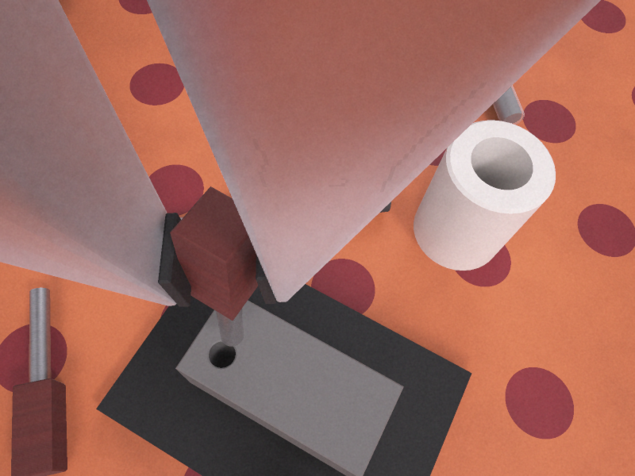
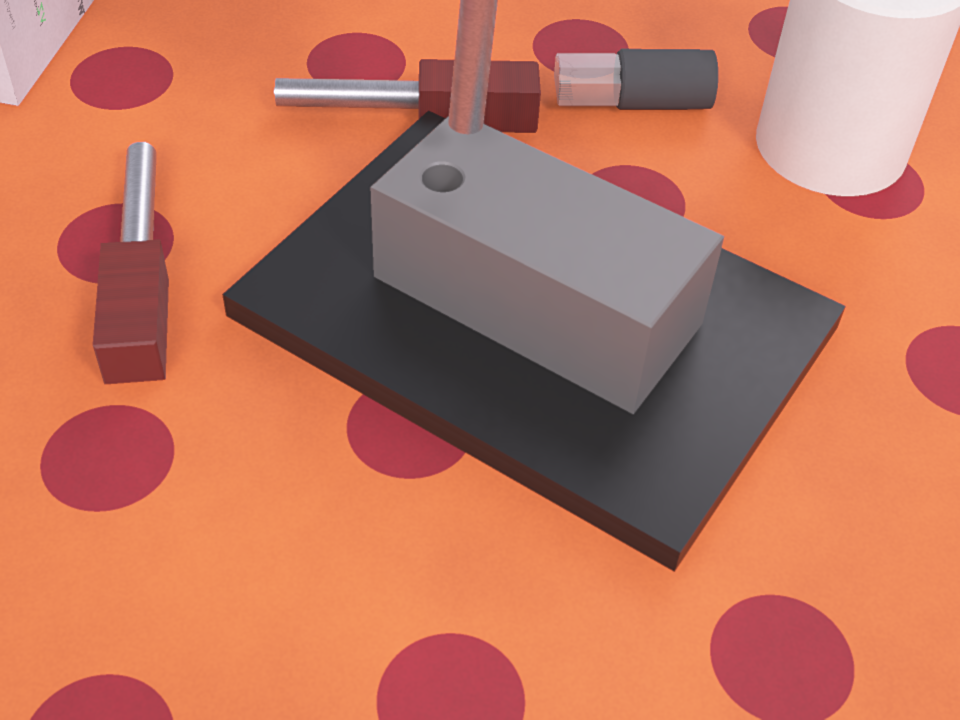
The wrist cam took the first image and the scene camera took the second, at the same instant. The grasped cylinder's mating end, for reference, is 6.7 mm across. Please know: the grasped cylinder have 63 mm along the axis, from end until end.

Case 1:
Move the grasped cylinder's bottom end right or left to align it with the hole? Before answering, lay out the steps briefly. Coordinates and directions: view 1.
Bottom at [232, 335], hole at [222, 354]
Gap along the axis ≈ 11.2 mm
Pushed straight in, it lands at [235, 344]
Its miss has a component of 13.1 px right
Scale that way ≈ 3.3 px/mm
Offset = 13.1 / 3.3 = 4.0 mm
Answer: Left

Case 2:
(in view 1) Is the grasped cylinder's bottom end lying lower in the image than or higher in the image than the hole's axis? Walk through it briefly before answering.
Bottom at [232, 335], hole at [222, 354]
Gap along the axis ≈ 11.2 mm
Pushed straight in, it lands at [235, 344]
Its miss has a component of 10.1 px up in the image
Scale that way ≈ 3.28 px/mm
Offset = 10.1 / 3.28 = 3.1 mm
Answer: Higher

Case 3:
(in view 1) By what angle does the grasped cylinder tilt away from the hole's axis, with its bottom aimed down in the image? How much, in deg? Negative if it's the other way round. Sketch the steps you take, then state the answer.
Bottom at [232, 335]
50 mm back along its center line: [222, 255]
If it were straight, that would be at [207, 271]
The difference has a component of 17.0 px up in the image
At about 4.63 px/mm, that's 17.0 / 4.63 = 3.7 mm
Its tail end leans asin(3.7 / 50) = 4° that way, so its bottom points down in the image
Answer: 4

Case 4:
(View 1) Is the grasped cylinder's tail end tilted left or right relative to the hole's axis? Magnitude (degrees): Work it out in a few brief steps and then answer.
Bottom at [232, 335]
50 mm back along its center line: [222, 255]
If it were straight, that would be at [207, 271]
The difference has a component of 13.3 px right
At about 5.02 px/mm, that's 13.3 / 5.02 = 2.6 mm
Its tail end leans asin(2.6 / 50) = 3° that way, so its bottom points left
Answer: Right, 3°
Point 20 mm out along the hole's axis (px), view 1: [213, 337]
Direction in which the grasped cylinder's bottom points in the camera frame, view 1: [-0.10, 0.49, 0.87]
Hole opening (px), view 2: [442, 176]
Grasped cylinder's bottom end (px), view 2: [465, 123]
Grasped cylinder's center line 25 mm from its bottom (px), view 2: [478, 7]
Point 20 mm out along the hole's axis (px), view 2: [443, 95]
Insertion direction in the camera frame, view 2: [-0.04, 0.64, 0.77]
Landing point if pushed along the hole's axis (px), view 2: [464, 168]

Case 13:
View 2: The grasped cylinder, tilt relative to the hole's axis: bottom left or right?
Left

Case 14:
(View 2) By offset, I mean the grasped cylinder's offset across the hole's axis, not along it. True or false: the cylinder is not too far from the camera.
False

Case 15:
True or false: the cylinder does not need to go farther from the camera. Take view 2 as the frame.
True
